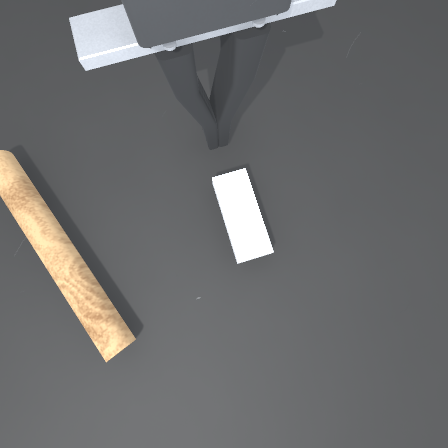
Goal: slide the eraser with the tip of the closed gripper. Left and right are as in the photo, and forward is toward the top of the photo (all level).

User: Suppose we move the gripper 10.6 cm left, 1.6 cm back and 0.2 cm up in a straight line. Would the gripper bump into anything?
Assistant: No.
